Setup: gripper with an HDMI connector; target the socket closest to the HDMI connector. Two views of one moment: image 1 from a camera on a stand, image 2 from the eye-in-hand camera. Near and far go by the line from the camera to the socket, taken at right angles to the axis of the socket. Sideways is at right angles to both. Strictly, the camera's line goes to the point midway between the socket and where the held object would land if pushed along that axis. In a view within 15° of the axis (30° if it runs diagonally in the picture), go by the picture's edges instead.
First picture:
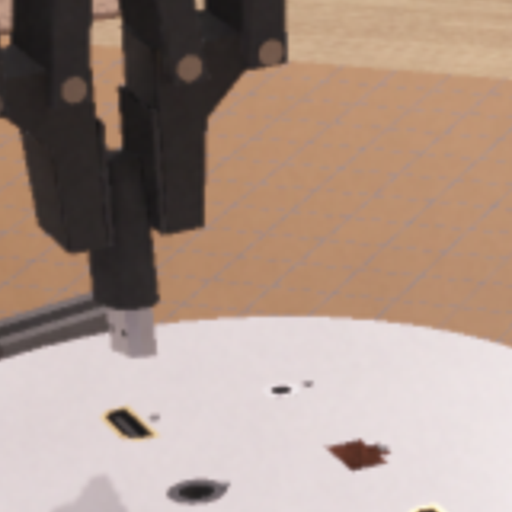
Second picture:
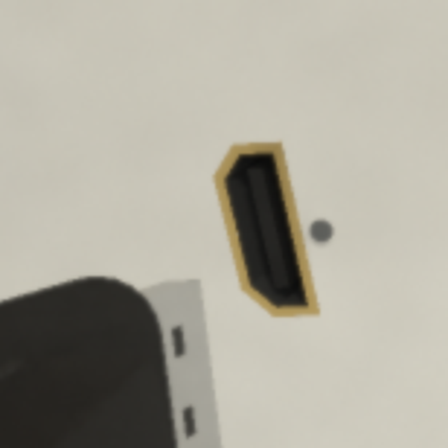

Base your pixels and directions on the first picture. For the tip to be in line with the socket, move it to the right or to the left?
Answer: Left
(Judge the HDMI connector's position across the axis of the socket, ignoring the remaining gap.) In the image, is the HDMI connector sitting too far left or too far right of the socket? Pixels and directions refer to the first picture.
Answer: Right
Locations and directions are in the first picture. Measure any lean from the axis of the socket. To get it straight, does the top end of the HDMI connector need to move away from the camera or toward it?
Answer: Toward
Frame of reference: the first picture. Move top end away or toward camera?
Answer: toward
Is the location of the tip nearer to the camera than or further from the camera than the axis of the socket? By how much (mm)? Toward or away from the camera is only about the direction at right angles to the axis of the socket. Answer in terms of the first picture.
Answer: Nearer, 5.1 mm
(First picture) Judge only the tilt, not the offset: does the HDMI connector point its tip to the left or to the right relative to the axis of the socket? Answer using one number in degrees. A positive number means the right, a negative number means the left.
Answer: 2
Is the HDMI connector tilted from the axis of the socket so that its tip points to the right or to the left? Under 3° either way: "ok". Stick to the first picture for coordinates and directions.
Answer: ok
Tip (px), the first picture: (132, 352)
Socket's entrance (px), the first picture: (127, 424)
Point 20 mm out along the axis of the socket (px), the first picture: (119, 321)
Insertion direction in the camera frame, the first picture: [0.07, 0.90, 0.42]
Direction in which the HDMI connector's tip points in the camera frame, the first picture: [0.11, 0.97, 0.23]
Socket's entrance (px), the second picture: (264, 232)
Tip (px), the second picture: (185, 368)
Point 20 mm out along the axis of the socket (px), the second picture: (136, 325)
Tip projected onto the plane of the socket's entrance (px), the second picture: (279, 289)
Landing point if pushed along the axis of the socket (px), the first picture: (138, 435)
